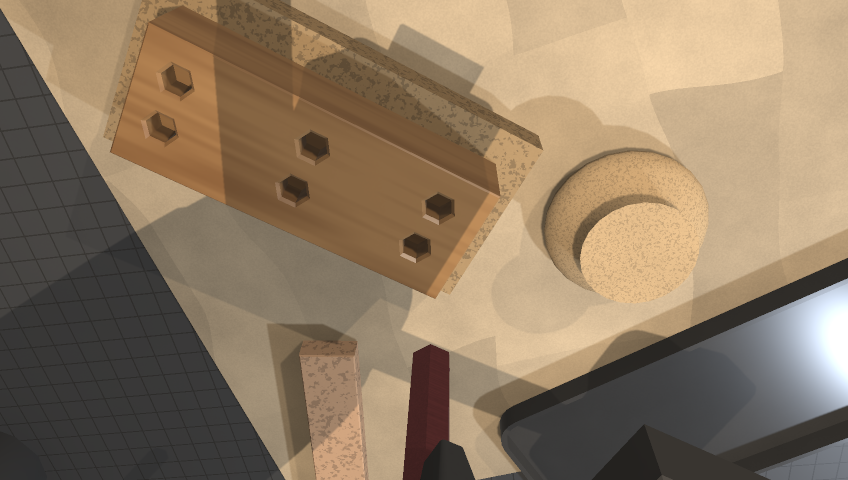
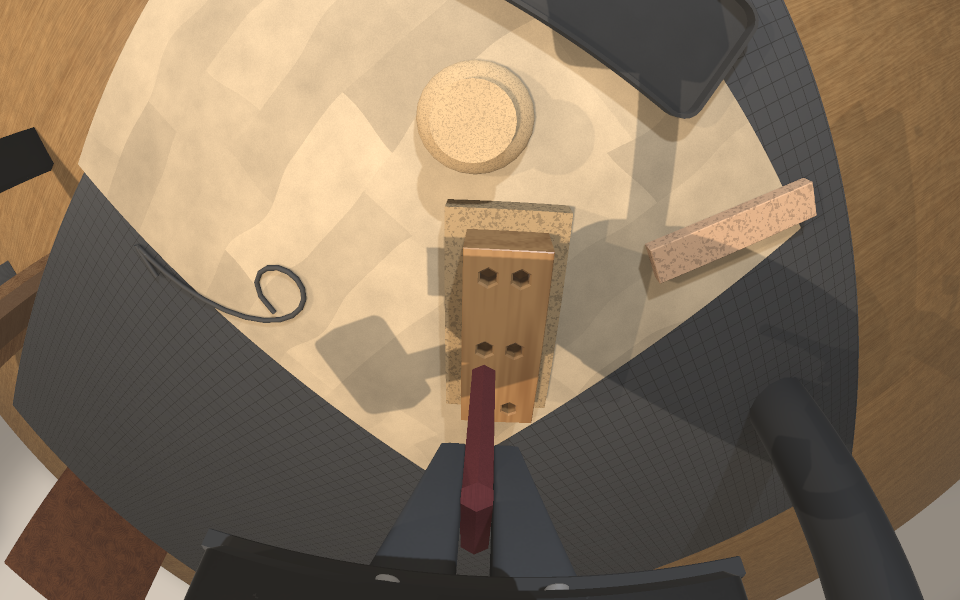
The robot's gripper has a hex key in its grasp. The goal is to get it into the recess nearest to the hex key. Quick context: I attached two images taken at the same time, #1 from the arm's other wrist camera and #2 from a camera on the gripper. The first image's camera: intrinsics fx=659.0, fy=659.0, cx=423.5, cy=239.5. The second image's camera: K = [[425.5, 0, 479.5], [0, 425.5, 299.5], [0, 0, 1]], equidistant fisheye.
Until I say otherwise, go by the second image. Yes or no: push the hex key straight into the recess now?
Yes. It's lined up and straight, so push it straight in.
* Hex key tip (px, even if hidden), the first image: (431, 358)
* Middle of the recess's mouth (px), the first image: (438, 208)
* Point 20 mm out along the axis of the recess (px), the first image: (437, 236)
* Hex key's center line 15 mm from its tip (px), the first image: (429, 403)
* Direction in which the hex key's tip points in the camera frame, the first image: [0.04, -0.48, 0.87]
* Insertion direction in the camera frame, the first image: [0.04, -0.49, 0.87]
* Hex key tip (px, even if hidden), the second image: (483, 374)
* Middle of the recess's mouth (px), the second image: (488, 278)
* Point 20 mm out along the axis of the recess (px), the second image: (487, 296)
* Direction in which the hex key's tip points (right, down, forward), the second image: [0.04, -0.49, 0.87]
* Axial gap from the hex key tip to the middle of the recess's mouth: 80 mm
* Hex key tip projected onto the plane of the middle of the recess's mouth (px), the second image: (488, 278)
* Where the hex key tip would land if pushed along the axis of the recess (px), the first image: (438, 208)
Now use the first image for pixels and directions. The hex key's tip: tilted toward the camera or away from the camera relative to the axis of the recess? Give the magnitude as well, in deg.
0 degrees
